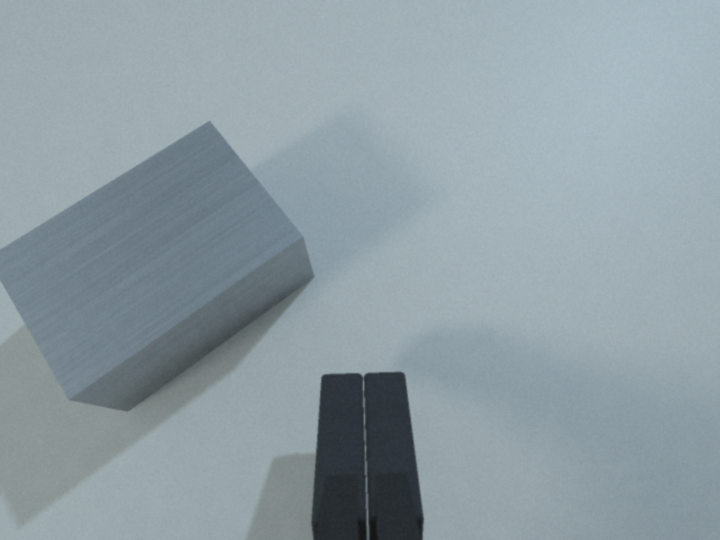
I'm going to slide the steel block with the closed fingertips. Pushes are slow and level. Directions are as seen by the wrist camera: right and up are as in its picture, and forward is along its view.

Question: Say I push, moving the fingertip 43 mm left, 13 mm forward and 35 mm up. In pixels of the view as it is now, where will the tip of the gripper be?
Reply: [207, 248]

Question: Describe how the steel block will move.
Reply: It slides, and turns counterclockwise by about 20° (seen from above).
